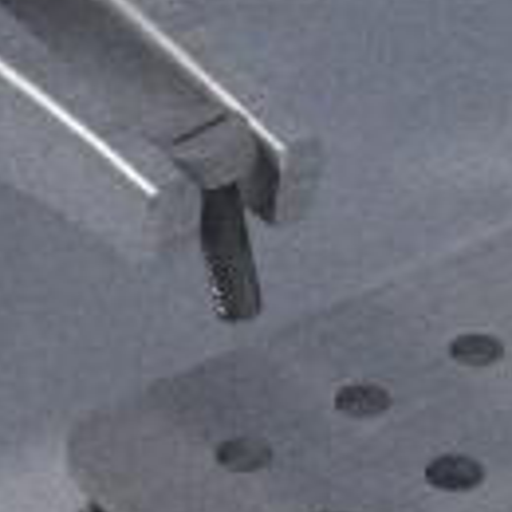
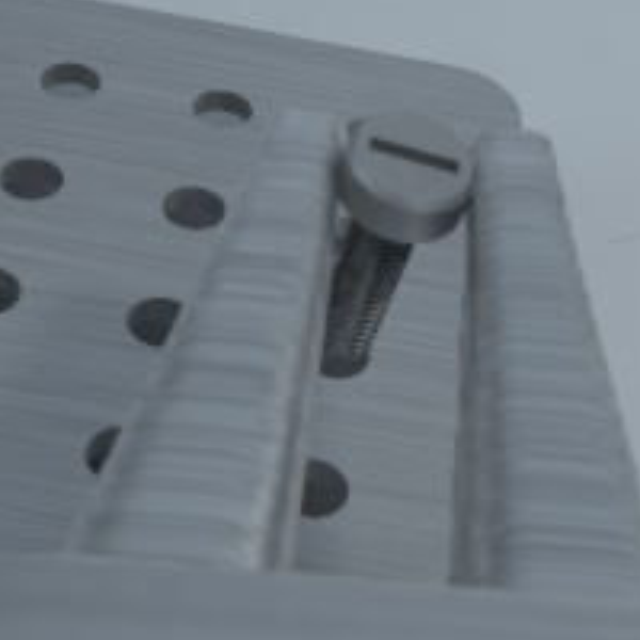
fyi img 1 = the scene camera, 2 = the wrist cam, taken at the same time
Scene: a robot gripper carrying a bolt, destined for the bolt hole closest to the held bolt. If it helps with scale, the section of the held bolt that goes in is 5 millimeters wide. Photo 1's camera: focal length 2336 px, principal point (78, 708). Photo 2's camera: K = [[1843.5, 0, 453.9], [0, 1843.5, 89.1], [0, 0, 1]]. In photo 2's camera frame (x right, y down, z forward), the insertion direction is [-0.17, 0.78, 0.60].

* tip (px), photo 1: (240, 311)
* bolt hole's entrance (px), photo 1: (243, 454)
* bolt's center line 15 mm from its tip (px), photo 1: (212, 181)
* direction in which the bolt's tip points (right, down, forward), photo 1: [0.22, 0.72, 0.65]
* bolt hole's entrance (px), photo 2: (311, 488)
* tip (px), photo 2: (342, 334)
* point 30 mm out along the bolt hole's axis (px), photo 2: (364, 218)
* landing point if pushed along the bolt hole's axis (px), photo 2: (311, 488)
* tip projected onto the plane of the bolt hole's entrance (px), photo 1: (243, 454)
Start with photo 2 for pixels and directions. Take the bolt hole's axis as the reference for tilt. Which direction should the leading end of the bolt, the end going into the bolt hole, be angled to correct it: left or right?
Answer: right
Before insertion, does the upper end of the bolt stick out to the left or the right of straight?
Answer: right
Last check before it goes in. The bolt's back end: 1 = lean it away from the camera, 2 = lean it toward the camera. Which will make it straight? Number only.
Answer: 1
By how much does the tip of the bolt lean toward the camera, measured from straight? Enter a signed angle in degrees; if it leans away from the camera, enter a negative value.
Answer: -6°
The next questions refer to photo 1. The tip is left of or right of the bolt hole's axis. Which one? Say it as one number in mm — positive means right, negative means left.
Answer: 0.0
